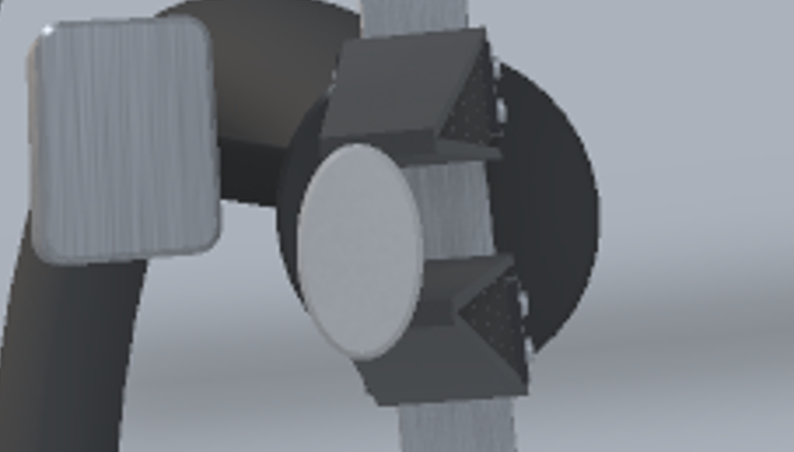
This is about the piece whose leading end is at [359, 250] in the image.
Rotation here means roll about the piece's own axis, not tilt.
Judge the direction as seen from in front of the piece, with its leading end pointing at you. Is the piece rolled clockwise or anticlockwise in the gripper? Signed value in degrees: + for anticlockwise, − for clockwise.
-4
